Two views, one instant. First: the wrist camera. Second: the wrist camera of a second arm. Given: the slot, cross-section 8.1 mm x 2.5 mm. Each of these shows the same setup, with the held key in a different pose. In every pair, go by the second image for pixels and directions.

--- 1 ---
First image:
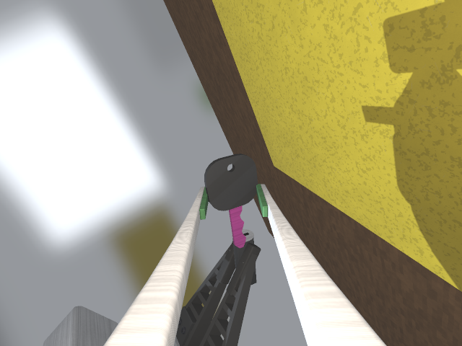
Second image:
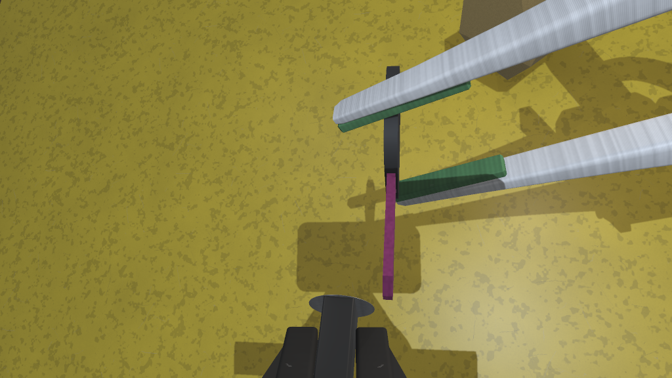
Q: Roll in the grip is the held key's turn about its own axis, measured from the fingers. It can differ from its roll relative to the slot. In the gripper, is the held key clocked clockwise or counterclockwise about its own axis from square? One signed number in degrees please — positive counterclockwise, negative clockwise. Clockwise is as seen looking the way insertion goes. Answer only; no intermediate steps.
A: 24

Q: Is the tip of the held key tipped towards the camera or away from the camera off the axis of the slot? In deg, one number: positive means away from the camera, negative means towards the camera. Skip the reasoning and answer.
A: 3

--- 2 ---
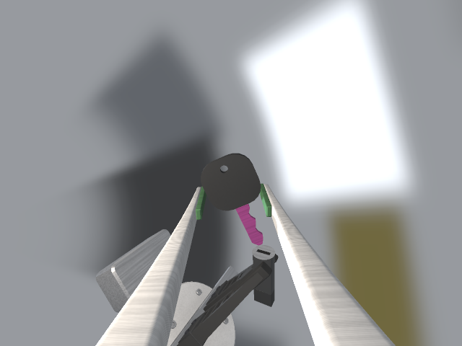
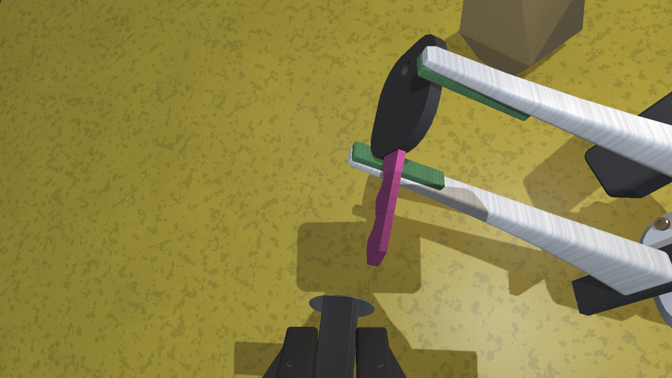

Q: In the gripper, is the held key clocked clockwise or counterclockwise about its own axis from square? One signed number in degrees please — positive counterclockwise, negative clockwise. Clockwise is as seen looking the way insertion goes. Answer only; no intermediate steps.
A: 0

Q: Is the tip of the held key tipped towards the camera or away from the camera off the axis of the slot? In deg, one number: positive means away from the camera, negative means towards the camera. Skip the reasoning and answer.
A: 20
